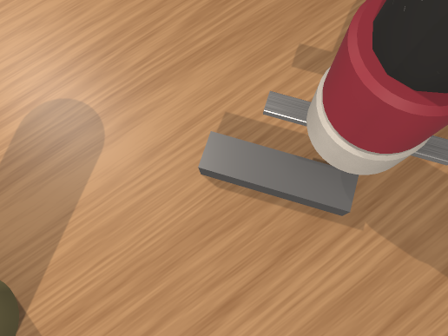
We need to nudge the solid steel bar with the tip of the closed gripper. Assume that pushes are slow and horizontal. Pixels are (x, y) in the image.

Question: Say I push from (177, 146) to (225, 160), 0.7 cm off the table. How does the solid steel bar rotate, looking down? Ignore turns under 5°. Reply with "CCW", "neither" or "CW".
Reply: neither
